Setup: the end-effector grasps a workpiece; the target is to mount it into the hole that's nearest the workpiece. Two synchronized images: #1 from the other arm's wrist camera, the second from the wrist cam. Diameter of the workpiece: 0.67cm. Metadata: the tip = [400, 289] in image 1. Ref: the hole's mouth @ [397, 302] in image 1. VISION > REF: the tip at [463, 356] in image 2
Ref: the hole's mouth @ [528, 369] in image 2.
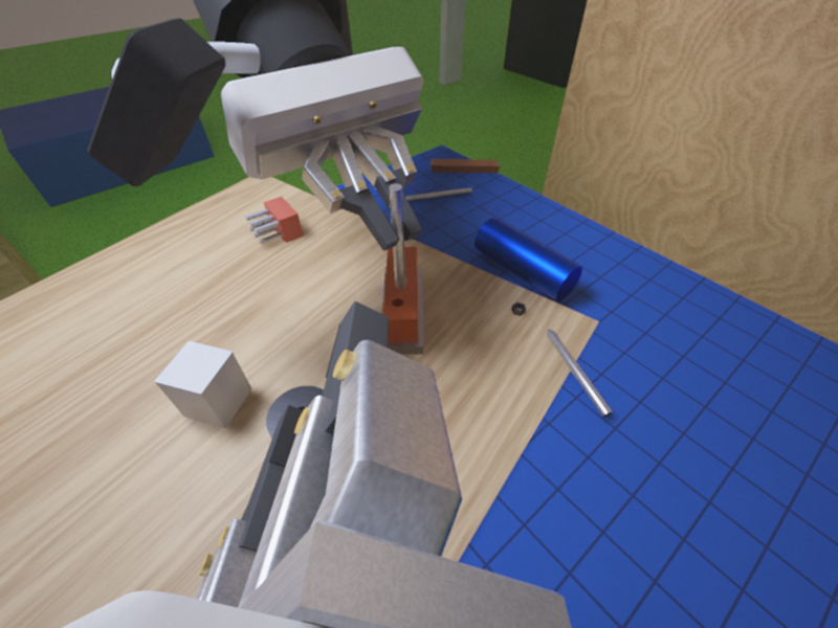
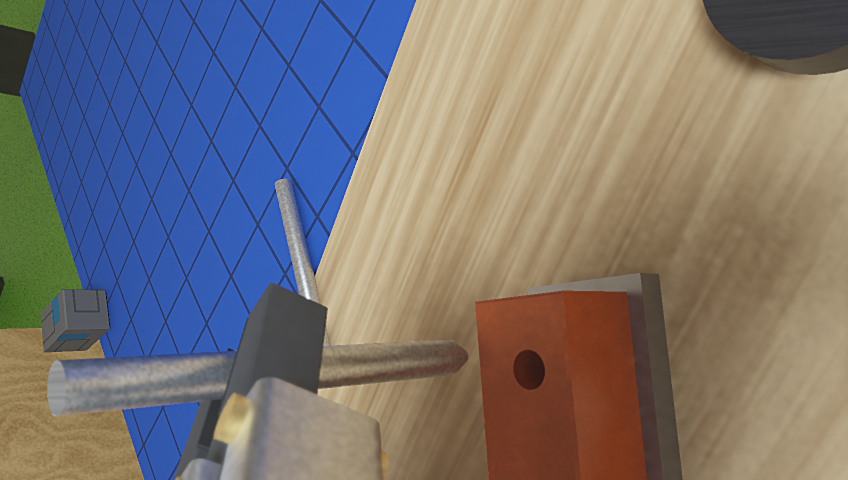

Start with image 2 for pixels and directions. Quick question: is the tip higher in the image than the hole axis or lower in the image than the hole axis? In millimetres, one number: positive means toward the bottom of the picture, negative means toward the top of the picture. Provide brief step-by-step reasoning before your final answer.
Tip at [463, 356], hole at [528, 369]
Gap along the axis ≈ 16.1 mm
Pushed straight in, it lands at [516, 351]
Its miss has a component of 18.9 px toward the top of the picture
Scale that way ≈ 4.94 px/mm
Offset = 18.9 / 4.94 = 3.8 mm
Answer: -3.8
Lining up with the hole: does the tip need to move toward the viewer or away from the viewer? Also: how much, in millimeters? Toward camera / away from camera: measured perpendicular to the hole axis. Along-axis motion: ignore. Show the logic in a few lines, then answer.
Image 2: tip at [463, 356], hole at [528, 369]
Image 1: tip at [400, 289], hole at [397, 302]
Let g be the gap along the axis, d the offset away from image 2's camera, and s the offset downward in image 2
s ≈ -3.8 mm
In image 2 it looks 12.0 mm out along the axis: 0.62 g + 0.79 d + 0.02 s = 12.0
In image 1 it looks 2.6 mm across the axis (right is positive): 1.0 d + 0.03 s = 2.6
Solving: g = 16.0 mm, d = 2.7 mm
Answer: 2.7 mm toward
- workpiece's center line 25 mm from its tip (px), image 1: [399, 259]
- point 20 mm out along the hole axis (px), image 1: [396, 280]
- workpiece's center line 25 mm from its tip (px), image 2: [362, 364]
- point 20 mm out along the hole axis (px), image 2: [462, 376]
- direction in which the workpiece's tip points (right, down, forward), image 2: [0.72, 0.06, 0.69]
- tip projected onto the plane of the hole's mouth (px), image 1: [401, 306]
